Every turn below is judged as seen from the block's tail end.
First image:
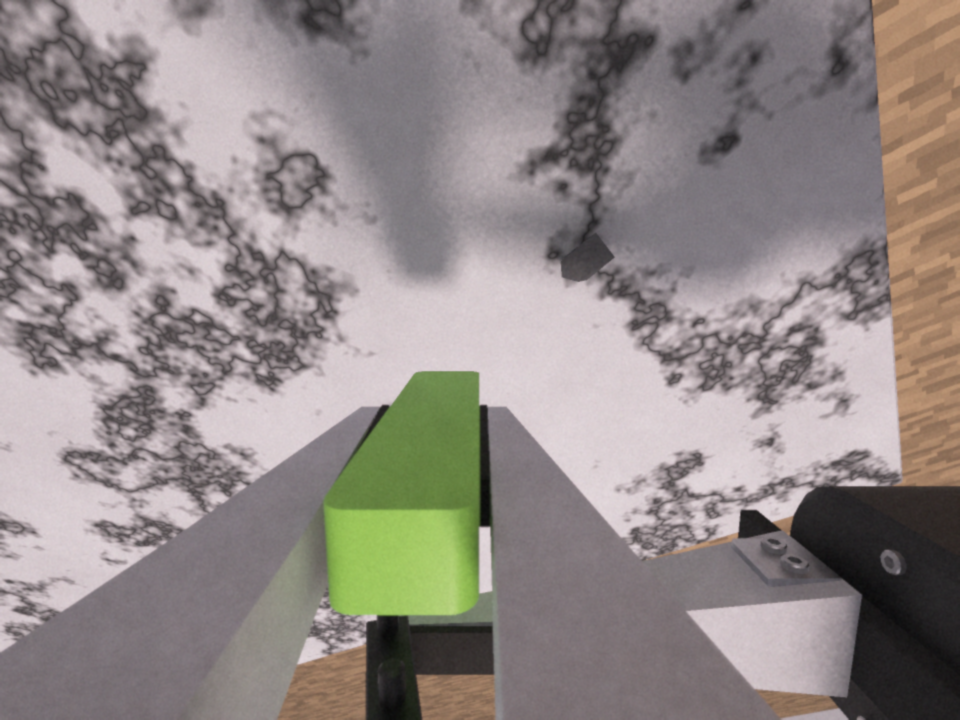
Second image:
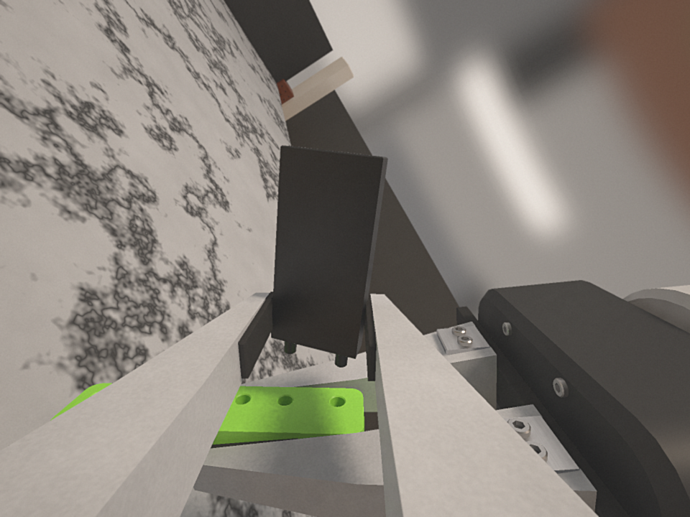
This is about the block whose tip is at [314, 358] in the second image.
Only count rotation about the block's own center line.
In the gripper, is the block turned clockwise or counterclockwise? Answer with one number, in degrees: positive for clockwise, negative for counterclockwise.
13

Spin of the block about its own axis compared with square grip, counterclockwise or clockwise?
clockwise

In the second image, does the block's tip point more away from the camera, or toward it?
away
